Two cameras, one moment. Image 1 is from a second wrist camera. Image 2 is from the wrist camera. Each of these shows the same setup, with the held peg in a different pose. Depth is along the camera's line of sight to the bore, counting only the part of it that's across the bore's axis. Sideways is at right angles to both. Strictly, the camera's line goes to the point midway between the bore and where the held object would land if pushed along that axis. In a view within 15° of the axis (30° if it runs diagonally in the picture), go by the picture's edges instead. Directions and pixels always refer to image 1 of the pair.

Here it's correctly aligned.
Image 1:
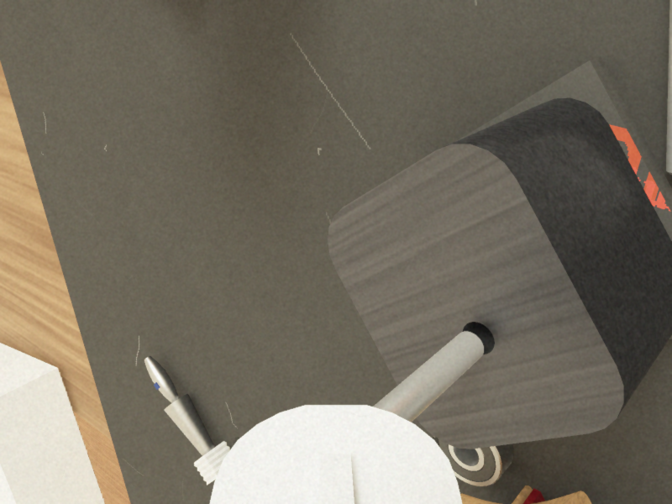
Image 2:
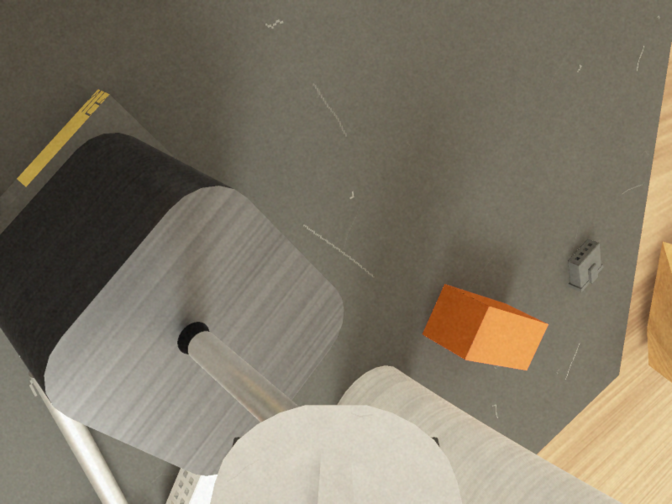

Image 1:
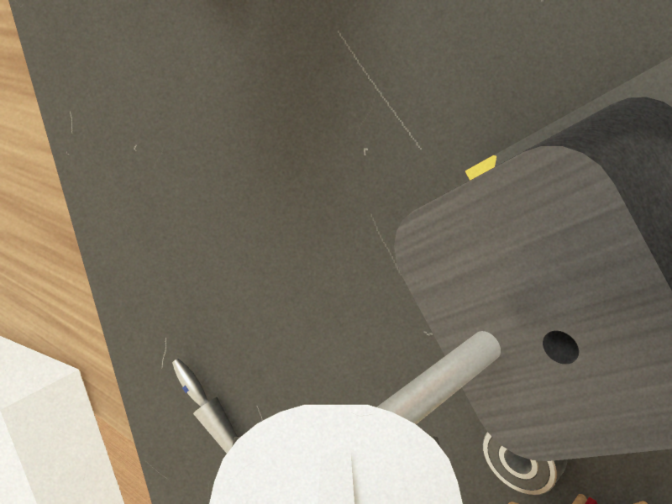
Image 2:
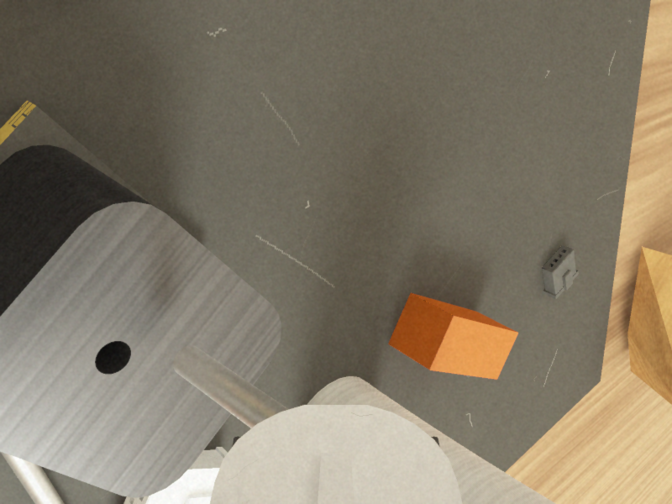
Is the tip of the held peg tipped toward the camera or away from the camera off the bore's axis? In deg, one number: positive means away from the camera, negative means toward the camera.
-4

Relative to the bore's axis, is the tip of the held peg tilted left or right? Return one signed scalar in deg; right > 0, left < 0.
4

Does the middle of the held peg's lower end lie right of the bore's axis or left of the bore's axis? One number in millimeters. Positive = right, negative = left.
-7.6

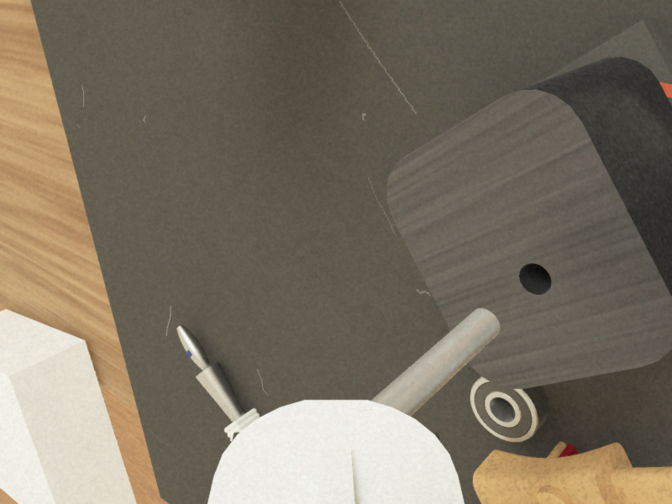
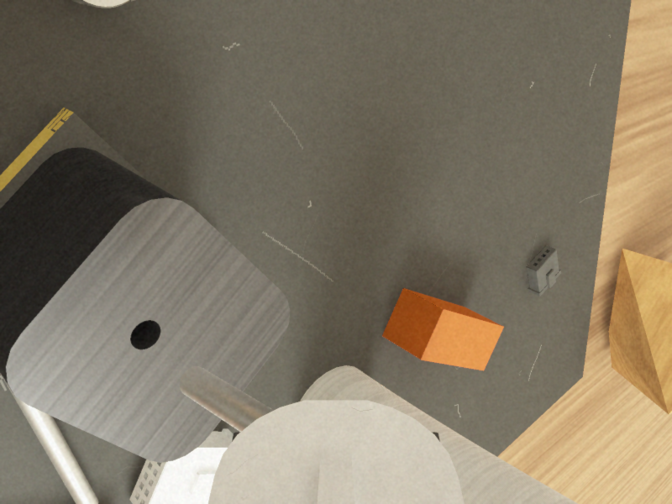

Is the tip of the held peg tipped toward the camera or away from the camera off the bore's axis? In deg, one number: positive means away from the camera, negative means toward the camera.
-8

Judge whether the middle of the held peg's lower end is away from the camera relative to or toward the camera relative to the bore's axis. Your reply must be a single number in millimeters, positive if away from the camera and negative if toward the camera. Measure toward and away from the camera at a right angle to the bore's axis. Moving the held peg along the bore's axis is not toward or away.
-0.1

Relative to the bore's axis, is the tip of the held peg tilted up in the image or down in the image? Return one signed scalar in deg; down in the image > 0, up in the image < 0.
-2

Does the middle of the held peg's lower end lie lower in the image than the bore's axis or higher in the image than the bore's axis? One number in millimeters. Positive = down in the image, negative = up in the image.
0.3

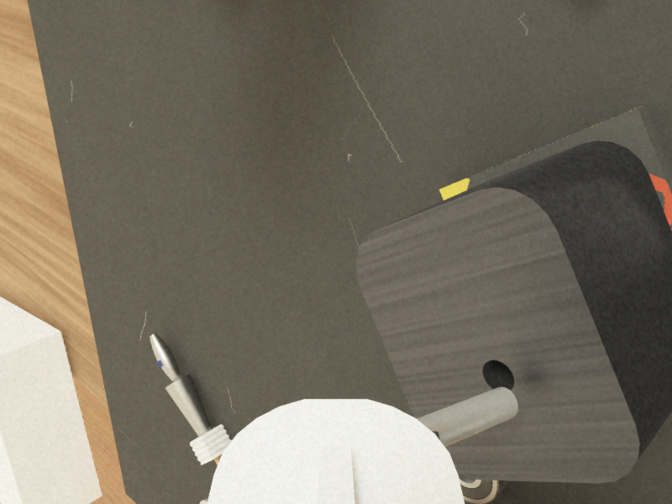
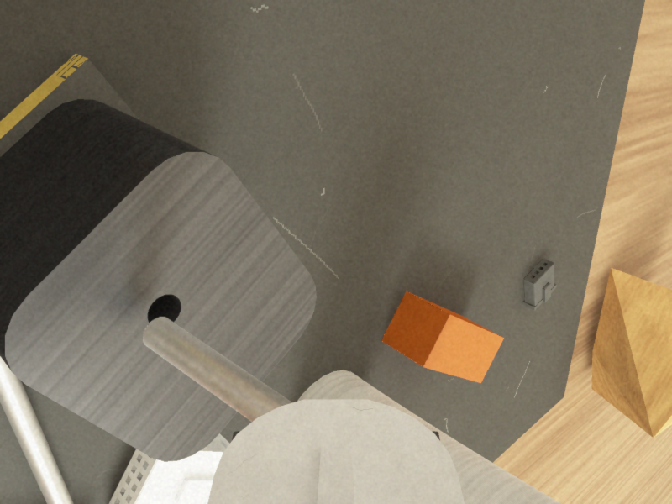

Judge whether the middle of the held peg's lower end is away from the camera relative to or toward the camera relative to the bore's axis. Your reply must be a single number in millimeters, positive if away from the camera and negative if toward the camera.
-1.4

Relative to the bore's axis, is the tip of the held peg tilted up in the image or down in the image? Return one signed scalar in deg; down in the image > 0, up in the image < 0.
13

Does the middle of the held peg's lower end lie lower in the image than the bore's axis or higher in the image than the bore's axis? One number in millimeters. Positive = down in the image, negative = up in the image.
3.6

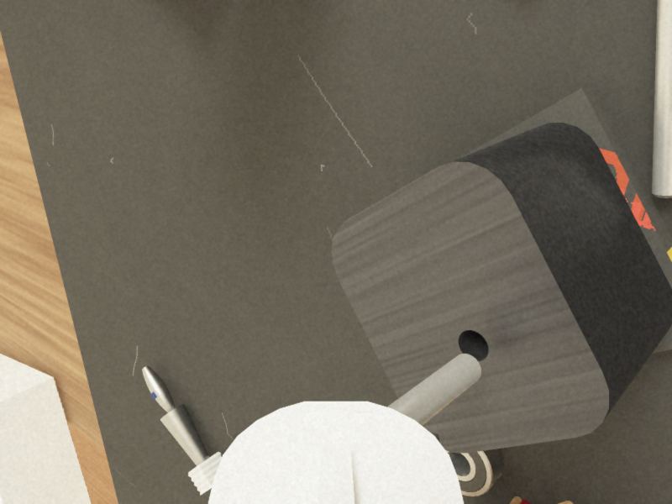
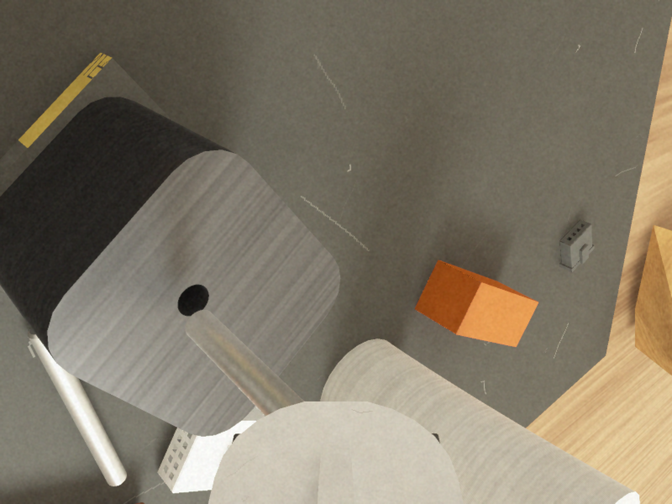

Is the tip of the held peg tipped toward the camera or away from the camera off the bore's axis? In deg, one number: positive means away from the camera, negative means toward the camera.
3

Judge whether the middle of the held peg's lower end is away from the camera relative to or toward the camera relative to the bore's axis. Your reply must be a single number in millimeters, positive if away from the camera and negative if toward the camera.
-1.3

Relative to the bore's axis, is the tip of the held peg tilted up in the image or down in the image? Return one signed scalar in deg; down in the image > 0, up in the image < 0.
2

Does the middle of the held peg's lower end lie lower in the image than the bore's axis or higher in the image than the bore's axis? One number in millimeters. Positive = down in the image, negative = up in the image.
2.1

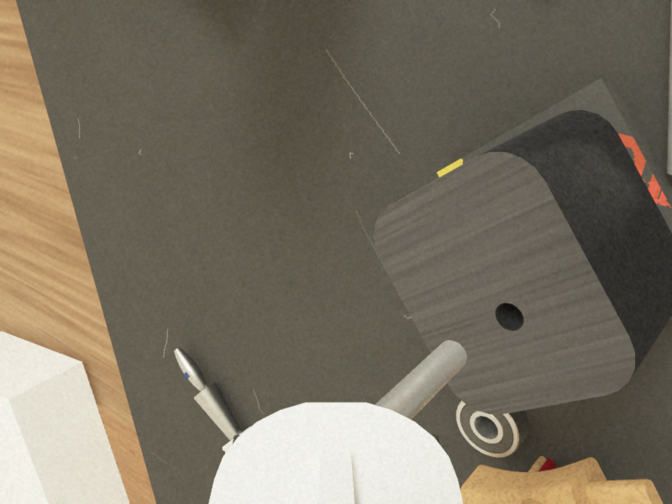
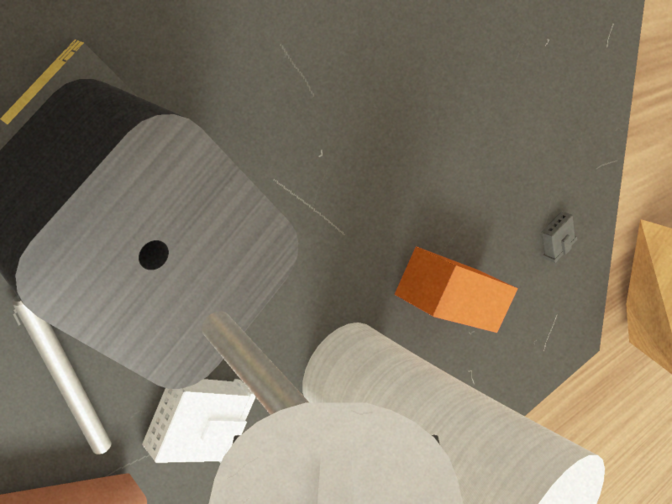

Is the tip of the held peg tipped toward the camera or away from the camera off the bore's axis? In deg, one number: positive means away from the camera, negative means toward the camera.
5

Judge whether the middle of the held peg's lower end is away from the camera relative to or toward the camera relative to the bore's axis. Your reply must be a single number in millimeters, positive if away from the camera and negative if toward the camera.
-3.0

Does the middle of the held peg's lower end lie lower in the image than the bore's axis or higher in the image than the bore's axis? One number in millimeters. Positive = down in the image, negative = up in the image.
-1.8
